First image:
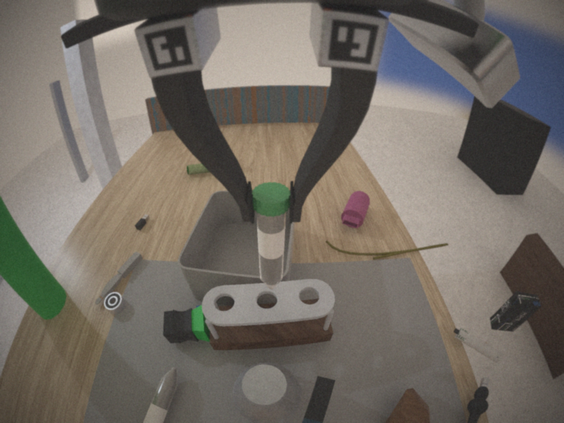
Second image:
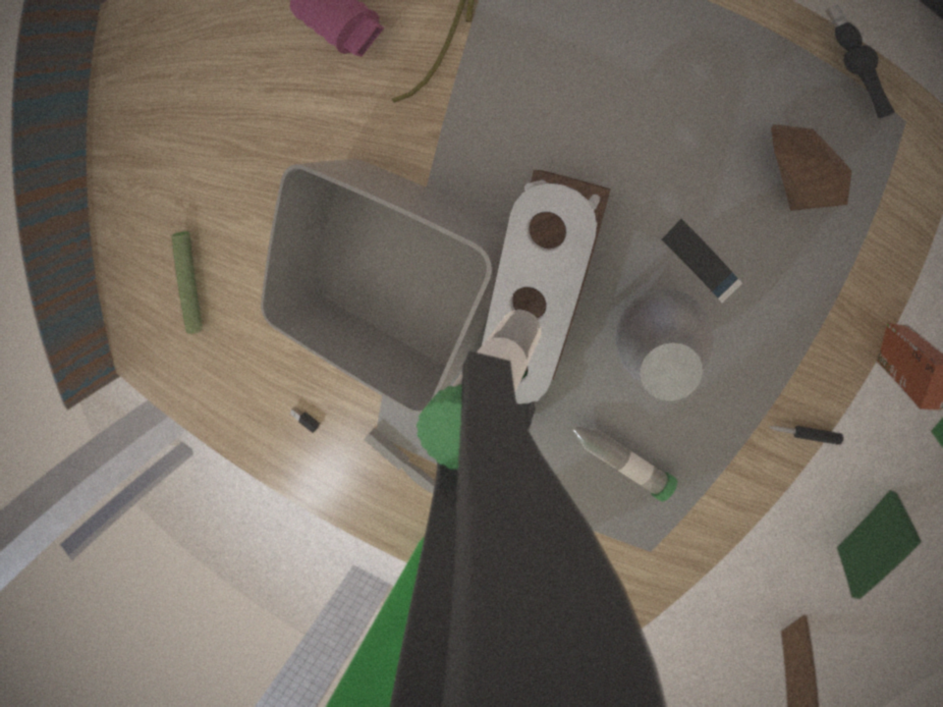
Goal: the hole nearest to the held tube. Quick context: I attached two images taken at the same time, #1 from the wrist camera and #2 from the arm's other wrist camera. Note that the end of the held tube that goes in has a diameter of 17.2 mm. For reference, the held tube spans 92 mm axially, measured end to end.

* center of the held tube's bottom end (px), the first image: [271, 287]
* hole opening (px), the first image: [266, 299]
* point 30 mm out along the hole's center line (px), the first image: [265, 280]
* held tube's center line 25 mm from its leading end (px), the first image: [271, 268]
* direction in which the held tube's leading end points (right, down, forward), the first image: [-0.03, 0.78, 0.63]
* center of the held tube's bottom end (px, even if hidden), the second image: [527, 317]
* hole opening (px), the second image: [528, 304]
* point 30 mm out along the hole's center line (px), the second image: [513, 326]
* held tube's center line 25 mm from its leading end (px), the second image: [515, 338]
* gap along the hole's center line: 0.0258 m
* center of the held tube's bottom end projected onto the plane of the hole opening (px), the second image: [538, 299]
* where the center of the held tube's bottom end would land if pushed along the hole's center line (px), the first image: [272, 303]
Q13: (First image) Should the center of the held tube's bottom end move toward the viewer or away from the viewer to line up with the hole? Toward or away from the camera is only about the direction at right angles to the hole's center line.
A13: away
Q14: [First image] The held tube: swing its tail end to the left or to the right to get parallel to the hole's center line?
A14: left
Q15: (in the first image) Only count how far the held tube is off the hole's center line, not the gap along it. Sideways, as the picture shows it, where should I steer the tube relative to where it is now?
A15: Further left
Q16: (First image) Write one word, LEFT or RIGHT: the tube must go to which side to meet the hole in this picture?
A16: LEFT
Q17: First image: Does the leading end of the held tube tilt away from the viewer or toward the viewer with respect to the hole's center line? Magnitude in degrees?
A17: 0°
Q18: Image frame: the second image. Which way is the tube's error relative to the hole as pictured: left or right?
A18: Right
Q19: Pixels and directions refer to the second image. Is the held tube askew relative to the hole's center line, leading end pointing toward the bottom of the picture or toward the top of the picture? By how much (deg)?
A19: 2° down
